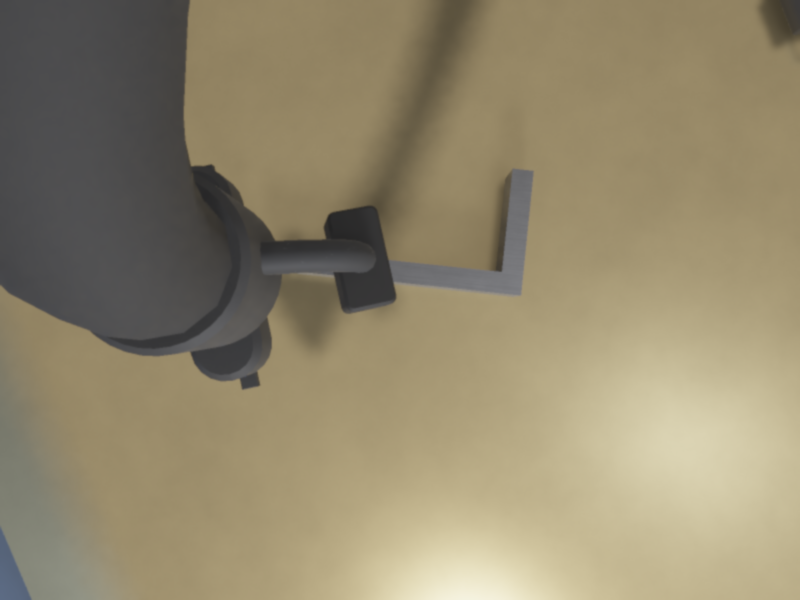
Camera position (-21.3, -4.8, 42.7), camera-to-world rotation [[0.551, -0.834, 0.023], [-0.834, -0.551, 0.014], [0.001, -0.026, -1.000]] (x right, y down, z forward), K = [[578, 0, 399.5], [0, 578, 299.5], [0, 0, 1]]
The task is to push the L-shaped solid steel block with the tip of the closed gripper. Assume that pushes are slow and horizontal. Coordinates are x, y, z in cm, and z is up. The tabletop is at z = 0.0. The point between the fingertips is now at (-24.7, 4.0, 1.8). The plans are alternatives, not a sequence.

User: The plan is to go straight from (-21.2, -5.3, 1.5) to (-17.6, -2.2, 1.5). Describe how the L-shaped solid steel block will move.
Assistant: It slides, and turns clockwise by about 20° (seen from above).

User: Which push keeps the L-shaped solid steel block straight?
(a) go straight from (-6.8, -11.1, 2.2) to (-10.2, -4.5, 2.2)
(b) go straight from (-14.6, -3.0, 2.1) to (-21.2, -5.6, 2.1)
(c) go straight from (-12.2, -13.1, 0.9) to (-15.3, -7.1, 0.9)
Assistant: (c)

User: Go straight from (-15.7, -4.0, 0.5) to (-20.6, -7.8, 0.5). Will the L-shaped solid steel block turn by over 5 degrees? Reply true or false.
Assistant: false

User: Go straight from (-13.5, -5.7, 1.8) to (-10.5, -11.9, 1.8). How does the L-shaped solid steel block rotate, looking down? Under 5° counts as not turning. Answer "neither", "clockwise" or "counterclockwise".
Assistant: clockwise

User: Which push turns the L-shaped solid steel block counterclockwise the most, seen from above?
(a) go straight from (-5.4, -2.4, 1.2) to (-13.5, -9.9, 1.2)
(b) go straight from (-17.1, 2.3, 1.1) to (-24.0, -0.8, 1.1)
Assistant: (b)

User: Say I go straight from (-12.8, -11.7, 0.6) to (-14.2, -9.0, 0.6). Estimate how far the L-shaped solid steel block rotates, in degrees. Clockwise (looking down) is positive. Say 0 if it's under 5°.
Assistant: 0

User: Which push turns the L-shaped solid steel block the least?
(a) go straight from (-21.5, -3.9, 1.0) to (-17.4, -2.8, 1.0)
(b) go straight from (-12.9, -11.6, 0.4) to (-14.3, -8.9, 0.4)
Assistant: (b)

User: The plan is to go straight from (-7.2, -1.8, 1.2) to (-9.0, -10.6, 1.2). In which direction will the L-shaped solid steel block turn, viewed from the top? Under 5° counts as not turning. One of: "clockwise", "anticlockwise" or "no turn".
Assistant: clockwise

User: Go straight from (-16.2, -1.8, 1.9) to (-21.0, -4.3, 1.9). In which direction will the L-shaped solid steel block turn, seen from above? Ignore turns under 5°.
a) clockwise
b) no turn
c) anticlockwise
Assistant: c
